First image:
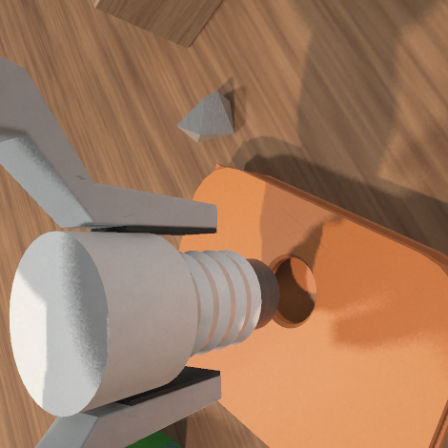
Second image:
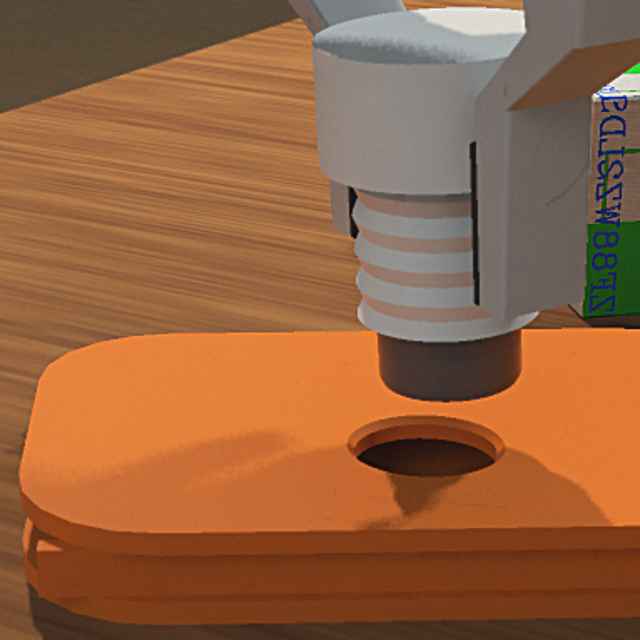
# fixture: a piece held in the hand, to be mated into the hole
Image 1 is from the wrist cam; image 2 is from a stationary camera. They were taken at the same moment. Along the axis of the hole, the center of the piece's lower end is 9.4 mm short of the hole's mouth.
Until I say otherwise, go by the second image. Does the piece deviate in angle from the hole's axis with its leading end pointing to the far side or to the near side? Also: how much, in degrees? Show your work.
Leading end at (450, 376)
30 mm back along its center line: (443, 158)
If it were straight, that would be at (457, 156)
The difference has a component of 1.1 px to the near side
At about 2.02 px/mm, that's 1.1 / 2.02 = 0.5 mm
Its back end leans asin(0.5 / 30) = 1° that way, so its leading end points to the far side
So: far side, 1°

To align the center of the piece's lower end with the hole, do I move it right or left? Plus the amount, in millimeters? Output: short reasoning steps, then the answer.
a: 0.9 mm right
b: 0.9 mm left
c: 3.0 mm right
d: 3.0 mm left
Leading end at (450, 376), hole at (426, 444)
Gap along the axis ≈ 9.4 mm
Pushed straight in, it lands at (448, 440)
Its miss has a component of 22.2 px right
Scale that way ≈ 7.44 px/mm
Offset = 22.2 / 7.44 = 3.0 mm
So: d

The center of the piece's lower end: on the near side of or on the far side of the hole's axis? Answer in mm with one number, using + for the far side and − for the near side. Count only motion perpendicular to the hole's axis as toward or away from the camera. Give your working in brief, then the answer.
The second image: leading end at (450, 376), hole at (426, 444)
The first image: leading end at (253, 293), hole at (288, 290)
Let g be the gap along the axis, d the offset away from the second image's camera, and s the offset to the right in the second image
s ≈ 3.0 mm
In the second image it looks 9.3 mm out along the axis: 0.92 g + 0.39 d = 9.3
In the first image it looks -0.5 mm across the axis (down is positive): 0.8 d - 0.6 s = -0.5
Solving: g = 9.4 mm, d = 1.6 mm
So: 1.6

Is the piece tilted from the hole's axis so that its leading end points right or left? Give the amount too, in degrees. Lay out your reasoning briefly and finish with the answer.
Leading end at (450, 376)
30 mm back along its center line: (443, 158)
If it were straight, that would be at (457, 156)
The difference has a component of 14.3 px left
At about 7.86 px/mm, that's 14.3 / 7.86 = 1.8 mm
Its back end leans asin(1.8 / 30) = 3° that way, so its leading end points right
So: right, 3°
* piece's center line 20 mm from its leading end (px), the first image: (188, 303)
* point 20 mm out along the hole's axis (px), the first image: (229, 298)
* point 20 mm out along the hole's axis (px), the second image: (430, 304)
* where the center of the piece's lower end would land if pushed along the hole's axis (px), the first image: (279, 290)
